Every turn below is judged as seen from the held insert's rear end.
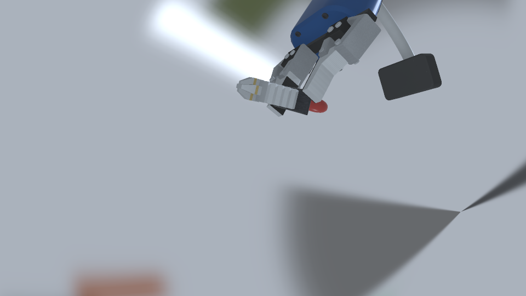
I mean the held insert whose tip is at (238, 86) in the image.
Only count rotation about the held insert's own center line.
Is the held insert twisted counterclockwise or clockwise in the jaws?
Counterclockwise
